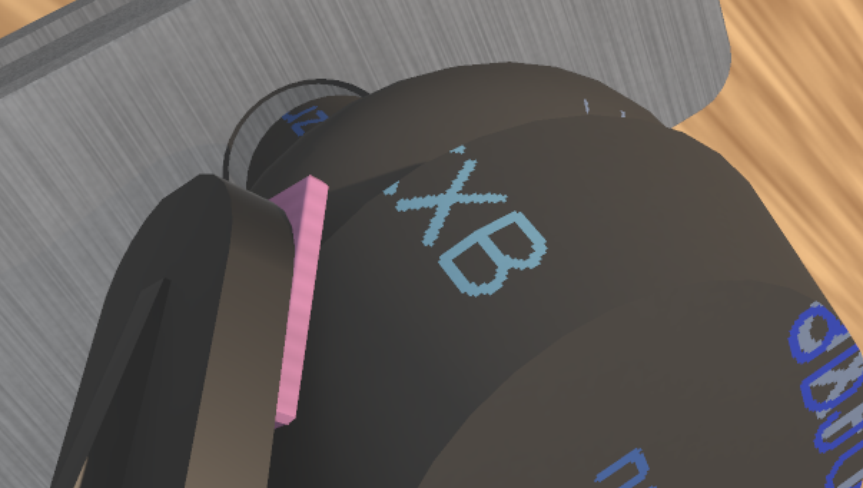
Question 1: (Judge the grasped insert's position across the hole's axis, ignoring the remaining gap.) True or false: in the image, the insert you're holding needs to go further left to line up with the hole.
False
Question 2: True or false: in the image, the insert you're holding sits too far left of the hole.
True
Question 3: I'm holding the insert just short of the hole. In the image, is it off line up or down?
up
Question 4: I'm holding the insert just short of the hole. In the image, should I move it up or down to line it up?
down
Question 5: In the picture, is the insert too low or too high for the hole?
It's too high in the picture.
